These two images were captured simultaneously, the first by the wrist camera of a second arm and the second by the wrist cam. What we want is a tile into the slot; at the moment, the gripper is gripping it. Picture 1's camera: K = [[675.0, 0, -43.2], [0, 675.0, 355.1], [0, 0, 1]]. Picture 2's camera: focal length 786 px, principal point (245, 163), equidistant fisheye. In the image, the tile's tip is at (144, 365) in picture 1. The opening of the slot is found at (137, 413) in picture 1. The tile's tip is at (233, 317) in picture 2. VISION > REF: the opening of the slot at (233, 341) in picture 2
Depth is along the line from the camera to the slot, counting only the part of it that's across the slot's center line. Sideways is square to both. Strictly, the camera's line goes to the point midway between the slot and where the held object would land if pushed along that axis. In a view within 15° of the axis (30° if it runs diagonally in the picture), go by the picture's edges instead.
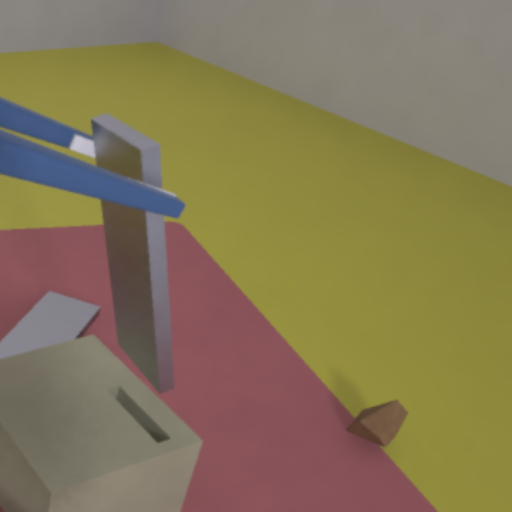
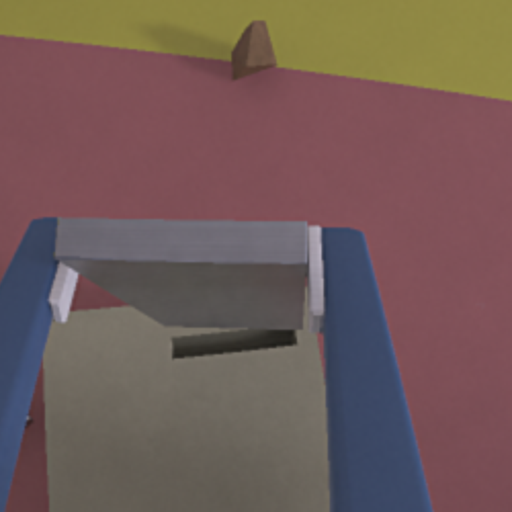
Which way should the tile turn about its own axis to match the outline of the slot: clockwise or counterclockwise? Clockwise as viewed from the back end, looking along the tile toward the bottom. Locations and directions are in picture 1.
Counterclockwise
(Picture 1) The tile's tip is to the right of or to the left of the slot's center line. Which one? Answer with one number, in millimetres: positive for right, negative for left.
-1
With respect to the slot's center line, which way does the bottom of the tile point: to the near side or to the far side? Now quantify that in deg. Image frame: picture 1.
Far side, 5 degrees
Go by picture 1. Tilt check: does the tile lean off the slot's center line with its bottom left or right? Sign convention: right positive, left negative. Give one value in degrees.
13
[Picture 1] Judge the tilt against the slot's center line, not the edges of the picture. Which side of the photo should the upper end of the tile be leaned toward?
The right.
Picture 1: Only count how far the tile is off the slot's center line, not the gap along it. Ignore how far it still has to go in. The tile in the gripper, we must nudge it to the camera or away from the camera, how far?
Away from the camera, 1 mm.
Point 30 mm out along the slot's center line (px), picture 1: (150, 356)
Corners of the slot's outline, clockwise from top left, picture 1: (106, 389), (119, 385), (171, 438), (157, 443)
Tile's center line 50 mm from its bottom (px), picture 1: (134, 258)
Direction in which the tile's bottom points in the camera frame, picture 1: [0.24, 0.77, 0.59]
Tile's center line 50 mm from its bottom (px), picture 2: (213, 289)
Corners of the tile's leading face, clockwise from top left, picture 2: (166, 304), (302, 306), (302, 329), (165, 326)
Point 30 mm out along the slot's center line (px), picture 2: (232, 304)
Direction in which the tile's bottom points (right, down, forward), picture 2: [0.06, 0.30, 0.95]
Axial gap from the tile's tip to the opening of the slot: 26 mm
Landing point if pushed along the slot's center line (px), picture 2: (234, 347)
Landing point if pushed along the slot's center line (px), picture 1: (133, 414)
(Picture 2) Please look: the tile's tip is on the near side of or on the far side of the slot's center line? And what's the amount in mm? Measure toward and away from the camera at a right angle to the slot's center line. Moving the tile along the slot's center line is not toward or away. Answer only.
Near side, 2 mm
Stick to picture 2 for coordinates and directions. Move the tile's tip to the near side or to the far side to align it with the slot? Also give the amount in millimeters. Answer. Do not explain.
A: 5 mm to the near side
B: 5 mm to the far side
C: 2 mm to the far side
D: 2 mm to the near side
C
